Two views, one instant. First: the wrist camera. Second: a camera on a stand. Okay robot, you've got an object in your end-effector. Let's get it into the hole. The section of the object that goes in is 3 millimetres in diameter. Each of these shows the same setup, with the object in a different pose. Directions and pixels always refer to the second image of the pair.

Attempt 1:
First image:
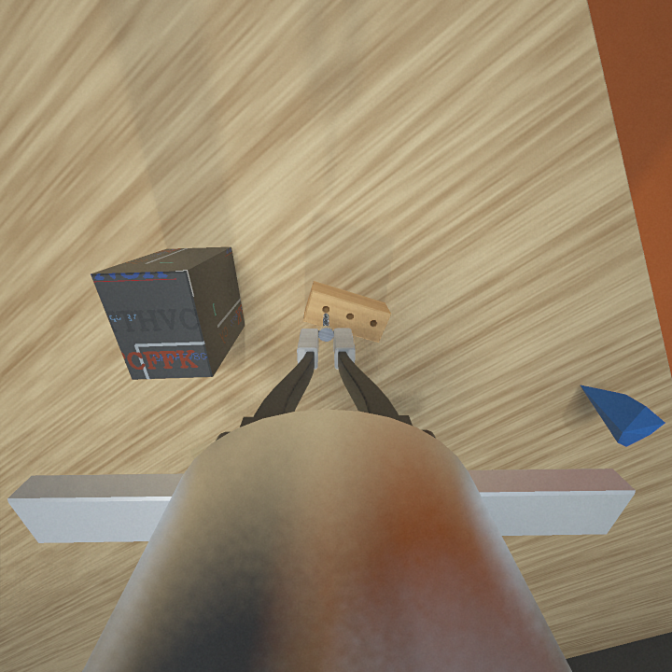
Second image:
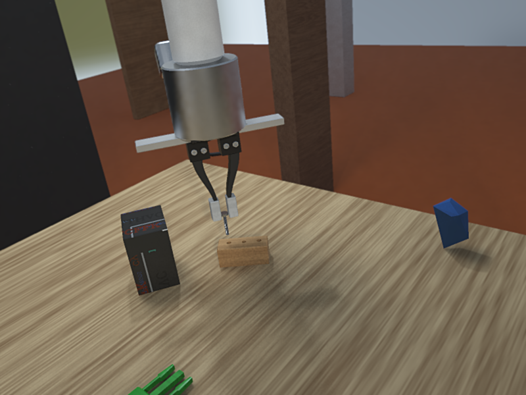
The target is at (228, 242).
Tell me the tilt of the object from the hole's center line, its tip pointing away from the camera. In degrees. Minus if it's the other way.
0
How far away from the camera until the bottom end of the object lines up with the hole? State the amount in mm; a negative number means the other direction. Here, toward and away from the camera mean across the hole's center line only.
0.0
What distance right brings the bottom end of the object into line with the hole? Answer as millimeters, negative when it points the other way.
0.0
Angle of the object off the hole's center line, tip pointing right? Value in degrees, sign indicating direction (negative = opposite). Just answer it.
0

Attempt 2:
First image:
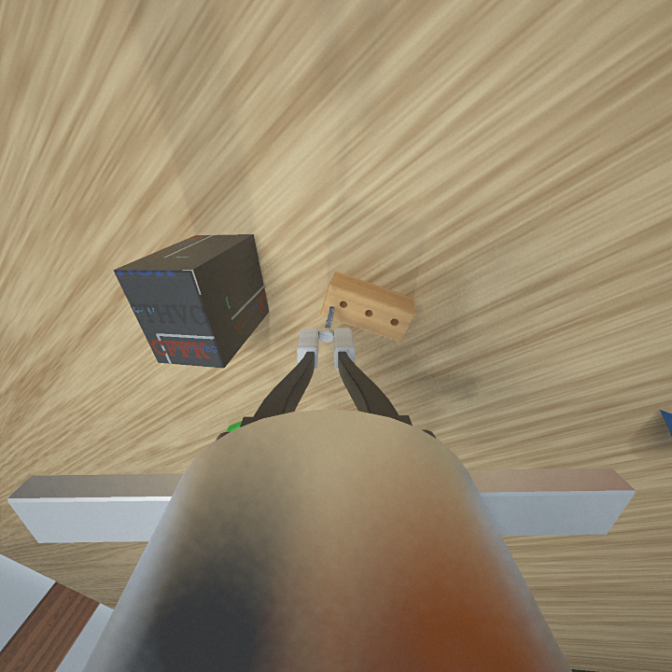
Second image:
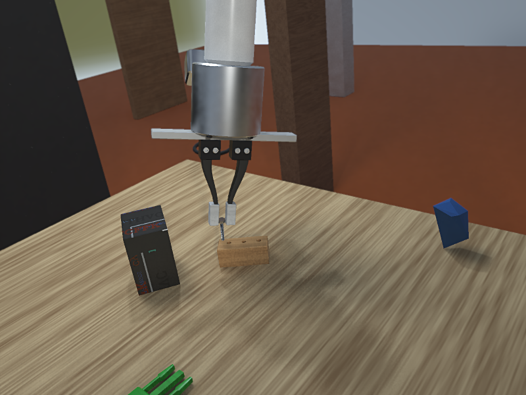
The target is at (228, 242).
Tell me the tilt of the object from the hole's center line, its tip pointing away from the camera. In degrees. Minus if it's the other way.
6
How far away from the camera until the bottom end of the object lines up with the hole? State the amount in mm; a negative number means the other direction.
0.7
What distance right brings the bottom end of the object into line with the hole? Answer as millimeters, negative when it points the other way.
5.1
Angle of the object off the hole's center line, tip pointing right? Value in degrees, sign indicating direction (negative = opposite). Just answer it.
-4

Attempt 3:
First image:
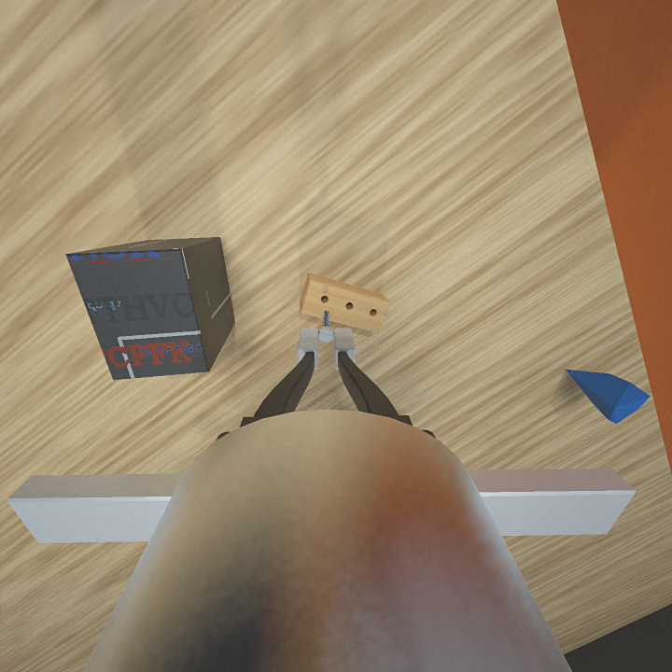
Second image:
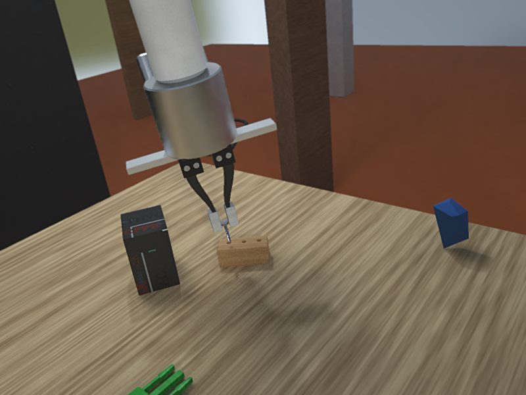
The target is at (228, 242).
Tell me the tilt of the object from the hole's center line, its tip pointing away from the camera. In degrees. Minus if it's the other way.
9
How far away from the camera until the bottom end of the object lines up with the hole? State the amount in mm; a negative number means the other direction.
5.6
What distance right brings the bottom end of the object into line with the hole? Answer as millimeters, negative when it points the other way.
-1.1
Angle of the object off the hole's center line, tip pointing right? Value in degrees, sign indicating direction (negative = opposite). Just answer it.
5

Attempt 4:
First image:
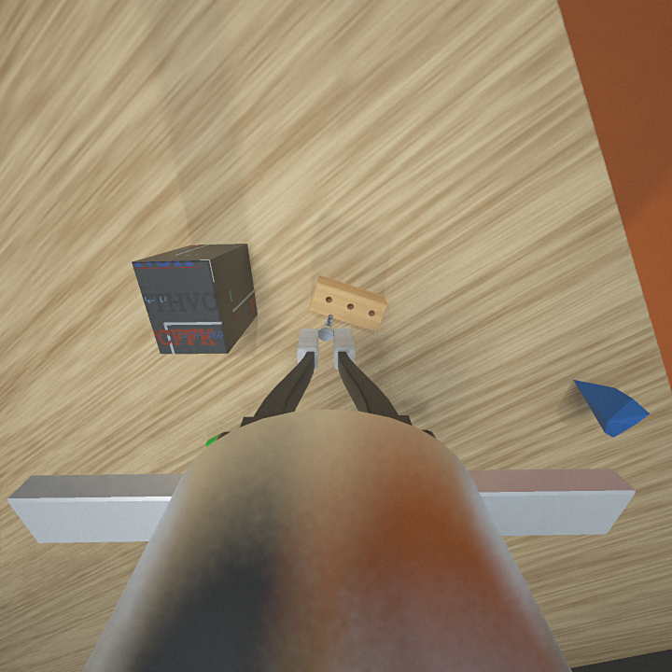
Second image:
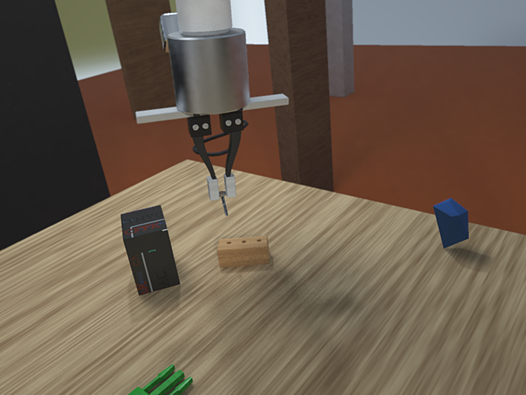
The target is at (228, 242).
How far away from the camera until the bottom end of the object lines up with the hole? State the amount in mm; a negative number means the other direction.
-0.4
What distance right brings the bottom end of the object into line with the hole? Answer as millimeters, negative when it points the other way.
-2.2
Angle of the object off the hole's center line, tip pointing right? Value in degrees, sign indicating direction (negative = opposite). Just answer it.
3

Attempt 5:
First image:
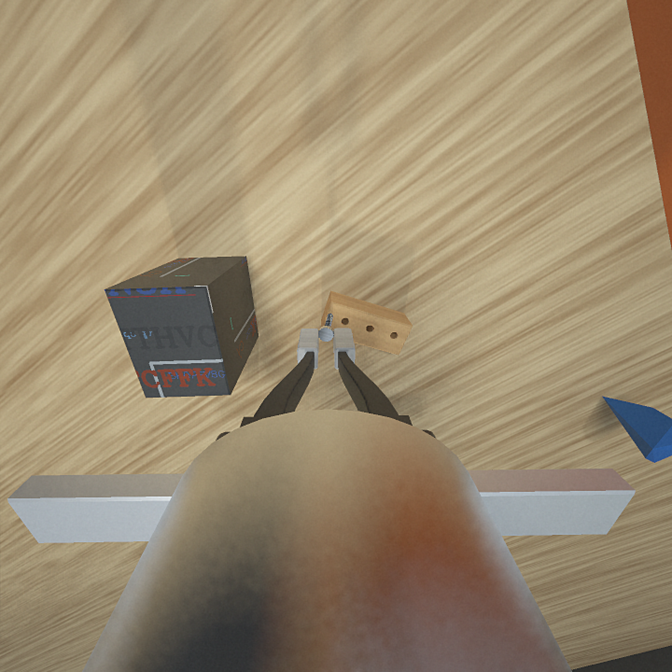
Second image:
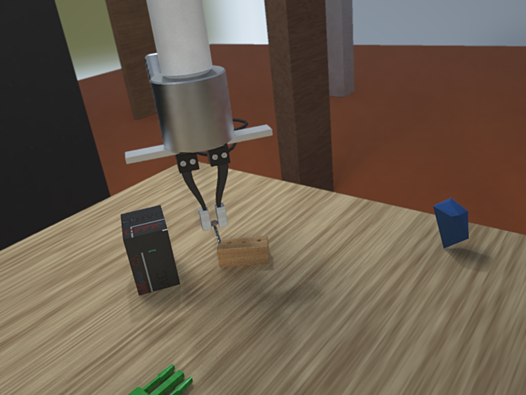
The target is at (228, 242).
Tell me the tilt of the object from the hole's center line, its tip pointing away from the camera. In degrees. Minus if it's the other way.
1
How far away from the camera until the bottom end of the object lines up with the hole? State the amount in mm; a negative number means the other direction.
-2.5
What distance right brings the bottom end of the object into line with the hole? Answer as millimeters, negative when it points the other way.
8.3
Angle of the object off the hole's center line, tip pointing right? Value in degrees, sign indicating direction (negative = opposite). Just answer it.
6
